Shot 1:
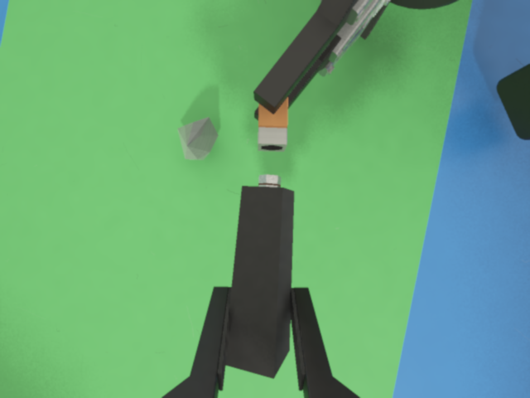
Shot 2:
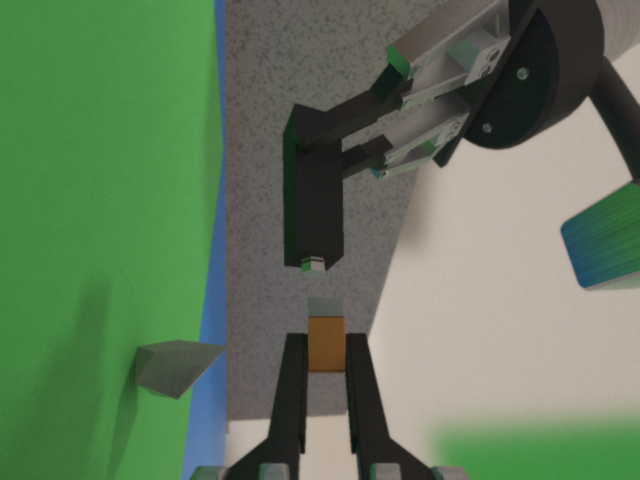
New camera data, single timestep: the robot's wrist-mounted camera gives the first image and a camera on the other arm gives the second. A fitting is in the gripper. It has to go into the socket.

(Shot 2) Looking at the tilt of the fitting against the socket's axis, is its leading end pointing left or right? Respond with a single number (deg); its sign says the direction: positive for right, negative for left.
1.3

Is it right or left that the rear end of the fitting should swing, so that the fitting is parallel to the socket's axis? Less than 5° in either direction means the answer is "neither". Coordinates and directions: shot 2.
neither

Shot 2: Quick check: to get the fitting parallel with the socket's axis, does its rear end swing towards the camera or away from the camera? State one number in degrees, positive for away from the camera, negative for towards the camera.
-2.2

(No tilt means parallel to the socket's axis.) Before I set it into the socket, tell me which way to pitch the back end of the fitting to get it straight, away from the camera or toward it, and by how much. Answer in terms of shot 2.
Toward the camera by 2.2°

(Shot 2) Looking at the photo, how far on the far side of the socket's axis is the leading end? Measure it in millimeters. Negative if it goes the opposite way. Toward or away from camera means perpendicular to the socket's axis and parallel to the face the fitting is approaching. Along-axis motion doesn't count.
0.1

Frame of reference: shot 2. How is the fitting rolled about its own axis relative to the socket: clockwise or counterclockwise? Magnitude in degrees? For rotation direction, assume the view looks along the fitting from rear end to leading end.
21.2° counterclockwise

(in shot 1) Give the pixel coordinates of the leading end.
[270, 175]

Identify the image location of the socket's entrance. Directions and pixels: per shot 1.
[271, 147]

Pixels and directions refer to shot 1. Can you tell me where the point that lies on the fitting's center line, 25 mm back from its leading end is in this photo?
[266, 236]

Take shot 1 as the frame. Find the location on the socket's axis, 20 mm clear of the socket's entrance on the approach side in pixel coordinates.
[270, 198]

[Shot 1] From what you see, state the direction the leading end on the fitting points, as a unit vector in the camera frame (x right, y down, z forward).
[0.07, -1.00, 0.03]

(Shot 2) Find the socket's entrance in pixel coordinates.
[326, 301]

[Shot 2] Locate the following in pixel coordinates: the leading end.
[313, 273]

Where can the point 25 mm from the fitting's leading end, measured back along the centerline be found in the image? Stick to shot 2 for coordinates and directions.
[312, 215]

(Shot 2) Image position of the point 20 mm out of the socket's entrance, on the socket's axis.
[325, 250]

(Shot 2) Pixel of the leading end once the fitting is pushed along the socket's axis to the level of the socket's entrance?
[313, 301]

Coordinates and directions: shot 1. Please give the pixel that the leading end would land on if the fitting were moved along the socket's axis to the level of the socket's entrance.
[270, 150]

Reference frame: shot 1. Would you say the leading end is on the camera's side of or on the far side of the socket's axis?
far side
